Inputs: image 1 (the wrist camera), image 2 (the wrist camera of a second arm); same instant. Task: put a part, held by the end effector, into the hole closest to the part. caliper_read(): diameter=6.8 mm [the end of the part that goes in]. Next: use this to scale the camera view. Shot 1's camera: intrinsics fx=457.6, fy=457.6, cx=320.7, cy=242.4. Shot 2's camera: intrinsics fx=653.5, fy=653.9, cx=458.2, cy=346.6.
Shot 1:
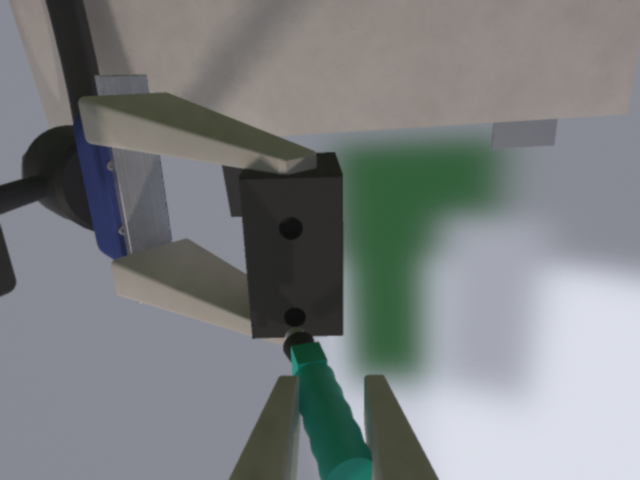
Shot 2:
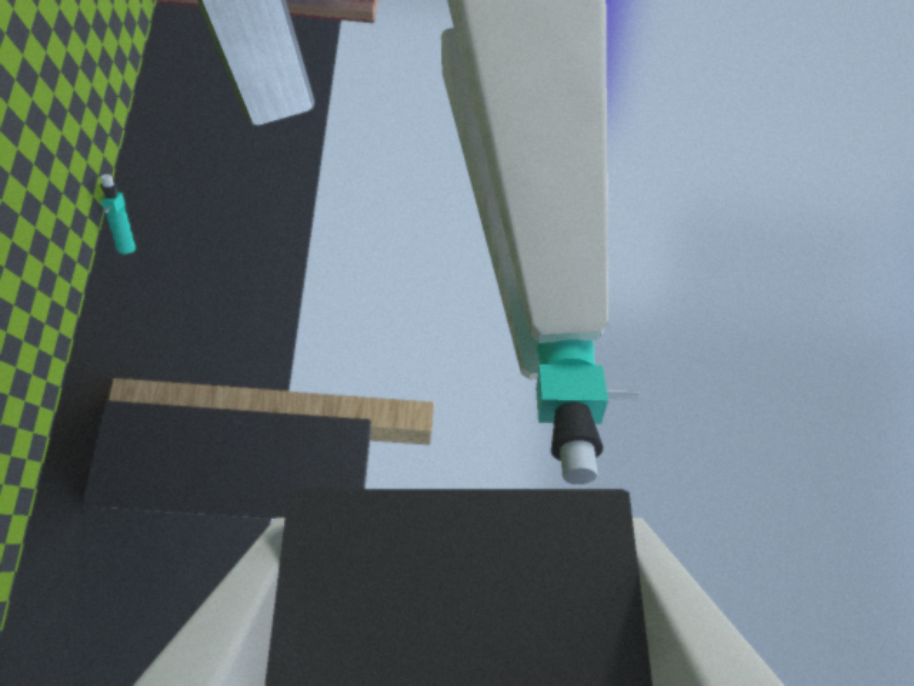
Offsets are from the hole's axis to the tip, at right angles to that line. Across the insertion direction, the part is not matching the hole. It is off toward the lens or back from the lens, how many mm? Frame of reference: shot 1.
Back from the lens, 3 mm.

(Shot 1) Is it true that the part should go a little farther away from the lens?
No

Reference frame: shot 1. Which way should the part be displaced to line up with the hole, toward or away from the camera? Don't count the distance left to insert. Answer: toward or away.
toward

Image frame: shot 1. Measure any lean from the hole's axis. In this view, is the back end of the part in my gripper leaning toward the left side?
No

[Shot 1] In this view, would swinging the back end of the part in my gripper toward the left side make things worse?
No
